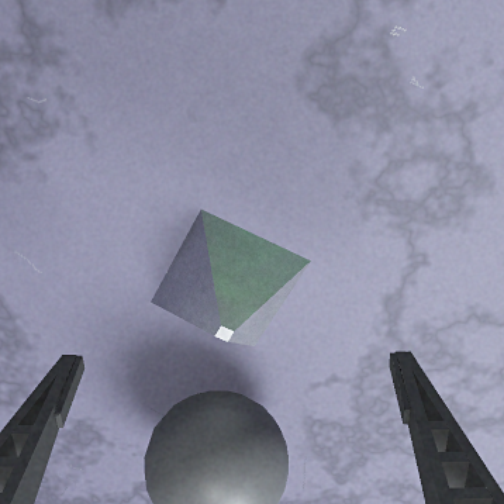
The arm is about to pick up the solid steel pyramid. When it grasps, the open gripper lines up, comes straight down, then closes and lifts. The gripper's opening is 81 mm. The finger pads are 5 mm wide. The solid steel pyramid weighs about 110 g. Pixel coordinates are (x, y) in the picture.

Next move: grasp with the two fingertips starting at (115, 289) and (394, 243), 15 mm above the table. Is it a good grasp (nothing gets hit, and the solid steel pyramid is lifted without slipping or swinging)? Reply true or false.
false
